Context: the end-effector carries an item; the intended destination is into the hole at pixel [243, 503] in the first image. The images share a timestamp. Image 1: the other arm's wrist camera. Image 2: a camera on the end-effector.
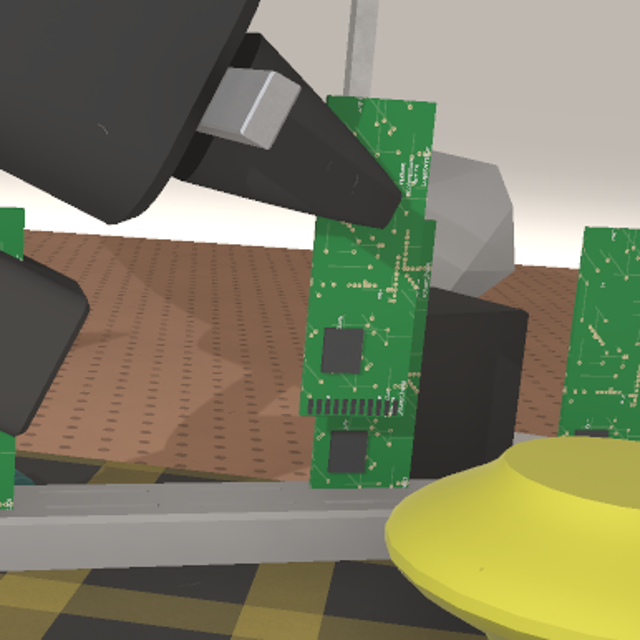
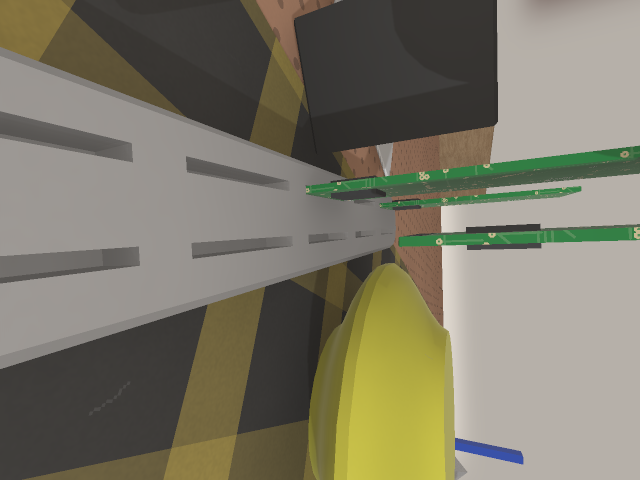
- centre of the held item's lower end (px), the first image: (351, 415)
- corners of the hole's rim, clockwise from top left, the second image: (191, 242), (292, 235), (292, 246), (192, 258)
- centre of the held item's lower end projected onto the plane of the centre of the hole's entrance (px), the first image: (343, 502)
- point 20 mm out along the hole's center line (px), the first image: (250, 415)
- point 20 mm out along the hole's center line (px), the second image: (380, 240)
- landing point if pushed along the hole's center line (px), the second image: (317, 242)
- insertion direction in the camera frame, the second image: [-0.91, 0.04, 0.42]
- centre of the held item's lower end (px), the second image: (410, 239)
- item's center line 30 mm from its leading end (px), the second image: (606, 231)
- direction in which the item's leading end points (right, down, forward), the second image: [-0.91, 0.04, 0.42]
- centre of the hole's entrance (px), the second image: (253, 244)
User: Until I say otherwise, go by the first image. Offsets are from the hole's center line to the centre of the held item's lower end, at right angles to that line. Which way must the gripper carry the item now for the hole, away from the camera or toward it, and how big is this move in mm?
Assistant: Toward the camera, 7.2 mm.
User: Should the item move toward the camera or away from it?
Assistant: toward
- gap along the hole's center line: 20.2 mm
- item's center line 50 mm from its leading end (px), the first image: (373, 188)
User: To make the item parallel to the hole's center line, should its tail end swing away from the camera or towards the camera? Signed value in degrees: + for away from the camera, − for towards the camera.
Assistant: 0
